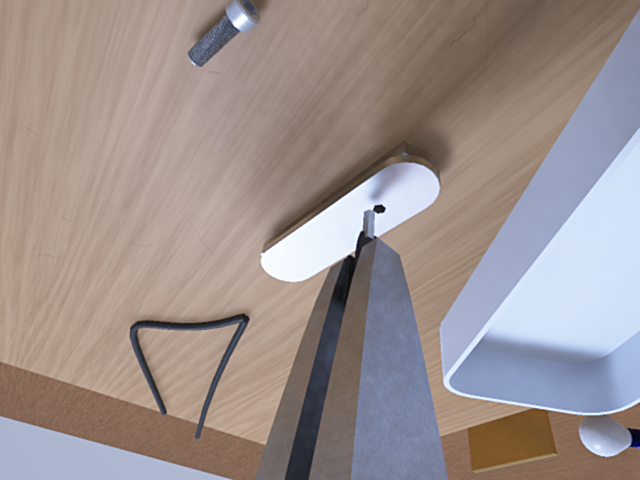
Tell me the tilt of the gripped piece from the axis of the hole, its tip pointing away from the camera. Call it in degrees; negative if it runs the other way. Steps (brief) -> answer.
If it were straight, the gripped piece would be seen about 44° from end-on
It's seen about 41° from end-on
Its tail end leans 44 - 41 = 3° closer to the camera, so its tip points farther from the camera
Answer: 3

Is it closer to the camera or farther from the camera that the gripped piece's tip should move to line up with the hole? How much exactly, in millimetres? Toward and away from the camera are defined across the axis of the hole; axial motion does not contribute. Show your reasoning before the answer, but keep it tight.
Tip at (369, 213), hole at (379, 209)
Gap along the axis ≈ 5.0 mm
Pushed straight in, it lands at (369, 204)
Its miss has a component of 4.5 px closer to the camera
Scale that way ≈ 1.94 px/mm
Offset = 4.5 / 1.94 = 2.3 mm
Answer: Farther, 2.3 mm

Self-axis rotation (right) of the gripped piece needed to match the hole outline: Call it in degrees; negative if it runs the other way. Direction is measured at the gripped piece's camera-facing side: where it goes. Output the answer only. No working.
19
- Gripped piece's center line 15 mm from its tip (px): (367, 242)
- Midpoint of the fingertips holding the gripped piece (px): (364, 257)
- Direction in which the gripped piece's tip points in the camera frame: [0.10, -0.70, 0.70]
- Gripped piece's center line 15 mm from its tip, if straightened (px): (367, 243)
